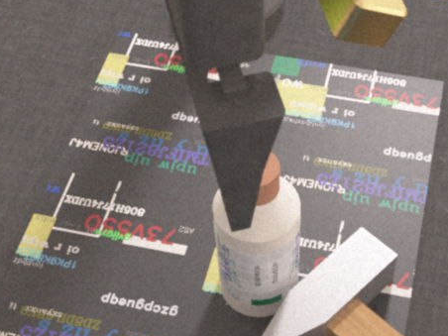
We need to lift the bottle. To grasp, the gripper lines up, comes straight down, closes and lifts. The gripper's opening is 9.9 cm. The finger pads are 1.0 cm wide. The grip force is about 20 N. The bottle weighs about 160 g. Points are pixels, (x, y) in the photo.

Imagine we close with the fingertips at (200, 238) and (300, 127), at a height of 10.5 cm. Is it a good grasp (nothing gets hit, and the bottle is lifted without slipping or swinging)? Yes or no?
Yes
